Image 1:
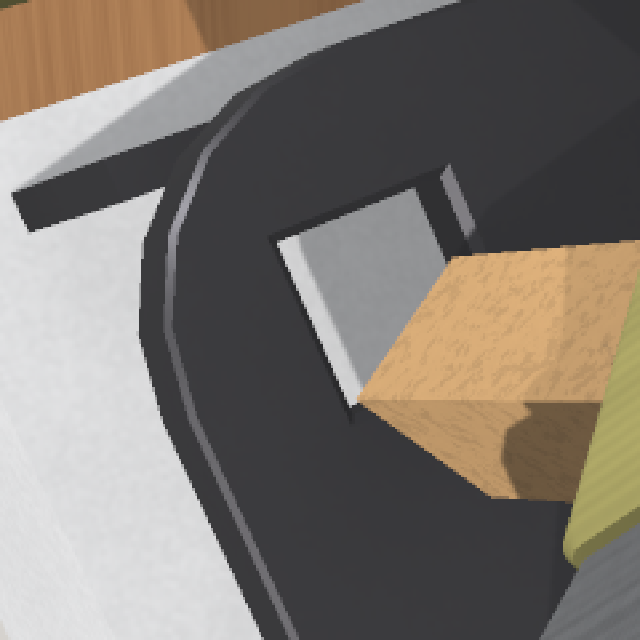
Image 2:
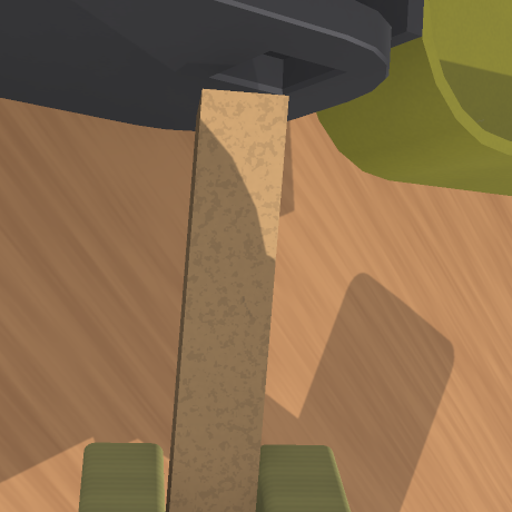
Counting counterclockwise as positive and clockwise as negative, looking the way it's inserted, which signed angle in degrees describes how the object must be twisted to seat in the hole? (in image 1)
-31°
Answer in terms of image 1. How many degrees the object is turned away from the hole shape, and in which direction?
31° counterclockwise
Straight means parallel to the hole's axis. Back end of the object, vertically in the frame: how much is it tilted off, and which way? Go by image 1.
3°, down
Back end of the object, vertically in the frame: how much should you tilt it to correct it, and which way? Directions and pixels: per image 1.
3°, up
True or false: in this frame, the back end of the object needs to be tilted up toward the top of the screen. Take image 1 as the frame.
True
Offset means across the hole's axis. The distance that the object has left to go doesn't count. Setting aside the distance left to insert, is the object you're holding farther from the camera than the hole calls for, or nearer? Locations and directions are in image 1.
Farther
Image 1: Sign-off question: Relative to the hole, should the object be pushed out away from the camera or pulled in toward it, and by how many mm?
In toward the camera, 1 mm
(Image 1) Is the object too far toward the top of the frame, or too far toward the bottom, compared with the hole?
Too far toward the bottom
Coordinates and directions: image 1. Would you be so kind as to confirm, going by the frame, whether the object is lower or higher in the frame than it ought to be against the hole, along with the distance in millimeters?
Lower, 6 mm
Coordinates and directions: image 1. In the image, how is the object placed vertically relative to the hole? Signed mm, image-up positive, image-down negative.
-6 mm
